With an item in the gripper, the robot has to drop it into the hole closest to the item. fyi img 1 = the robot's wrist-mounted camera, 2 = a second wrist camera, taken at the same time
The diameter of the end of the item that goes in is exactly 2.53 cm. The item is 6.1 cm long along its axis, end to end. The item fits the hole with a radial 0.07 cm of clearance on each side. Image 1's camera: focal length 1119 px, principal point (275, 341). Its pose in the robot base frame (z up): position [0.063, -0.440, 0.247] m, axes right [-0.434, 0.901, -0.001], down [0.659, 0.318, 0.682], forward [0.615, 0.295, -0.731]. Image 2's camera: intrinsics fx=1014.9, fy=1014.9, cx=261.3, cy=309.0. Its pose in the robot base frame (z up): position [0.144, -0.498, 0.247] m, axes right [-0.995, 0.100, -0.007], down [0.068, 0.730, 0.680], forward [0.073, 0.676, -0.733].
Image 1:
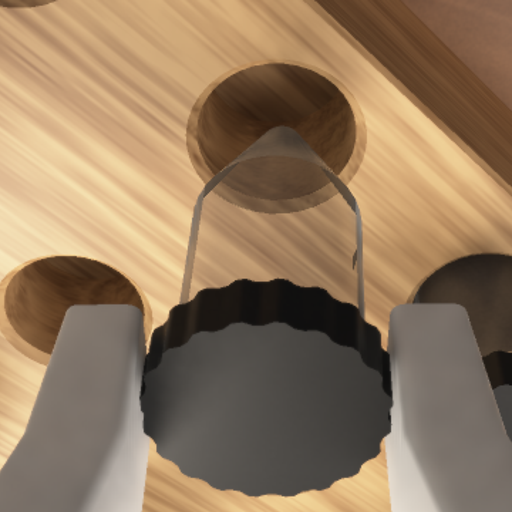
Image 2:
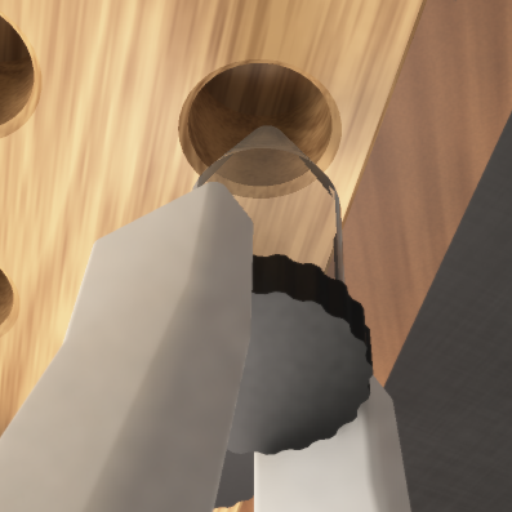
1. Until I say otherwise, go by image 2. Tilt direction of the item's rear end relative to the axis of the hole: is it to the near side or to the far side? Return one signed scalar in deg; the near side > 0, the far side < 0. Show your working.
If it were straight, the item would be seen about 33° from end-on
It's seen about 32° from end-on
Its rear end leans 33 - 32 = 1° to the near side, so its leading end points to the far side
=> 1
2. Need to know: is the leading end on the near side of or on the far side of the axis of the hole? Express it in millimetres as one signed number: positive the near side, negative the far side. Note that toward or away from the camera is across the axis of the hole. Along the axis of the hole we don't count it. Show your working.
Image 2: leading end at (267, 140), hole at (259, 132)
Image 1: leading end at (282, 142), hole at (276, 140)
Let g be the gap along the axis, d the offset away from image 2's camera, and s the offset to the right in image 2
s ≈ 1.4 mm
In image 2 it looks 1.4 mm out along the axis: 0.54 g + 0.84 d - 0.01 s = 1.4
In image 1 it looks 0.9 mm across the axis (right is positive): 0.85 d + 0.53 s = 0.9
Solving: g = 2.3 mm, d = 0.2 mm
=> -0.2
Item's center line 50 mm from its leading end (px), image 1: (269, 354)
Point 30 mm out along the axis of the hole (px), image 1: (276, 253)
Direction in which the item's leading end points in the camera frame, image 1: [0.04, -0.68, 0.73]
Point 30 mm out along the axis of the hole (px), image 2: (258, 235)
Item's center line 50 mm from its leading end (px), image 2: (259, 324)
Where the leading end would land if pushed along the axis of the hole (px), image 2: (267, 133)
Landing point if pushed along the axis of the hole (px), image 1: (282, 135)
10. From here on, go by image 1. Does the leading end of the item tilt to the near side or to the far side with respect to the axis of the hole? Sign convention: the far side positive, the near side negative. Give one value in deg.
0
